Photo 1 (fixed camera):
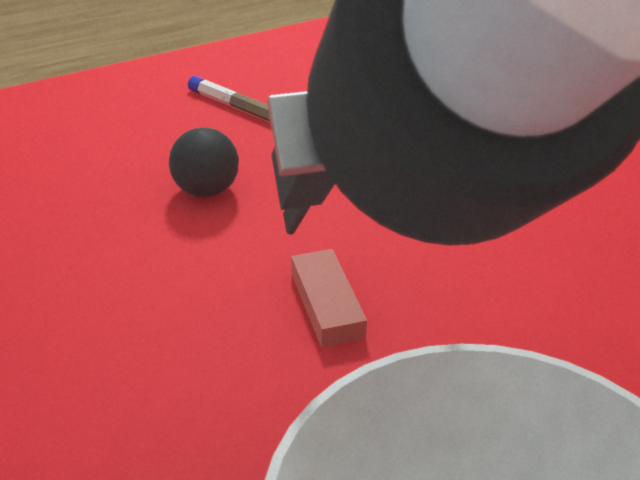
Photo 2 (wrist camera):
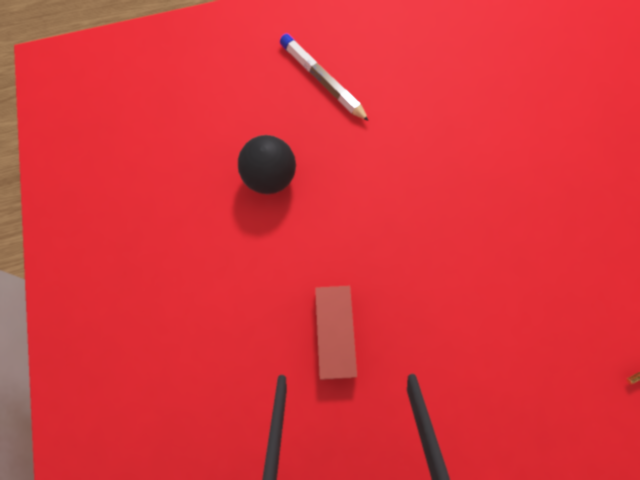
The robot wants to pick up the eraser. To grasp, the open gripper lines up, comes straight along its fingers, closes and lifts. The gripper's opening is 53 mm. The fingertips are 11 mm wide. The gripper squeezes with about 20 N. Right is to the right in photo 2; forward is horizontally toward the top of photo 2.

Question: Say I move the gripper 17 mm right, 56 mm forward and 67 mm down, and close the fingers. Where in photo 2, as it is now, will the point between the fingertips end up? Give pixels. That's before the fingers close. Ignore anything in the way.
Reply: (365, 293)

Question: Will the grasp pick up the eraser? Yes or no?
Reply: No
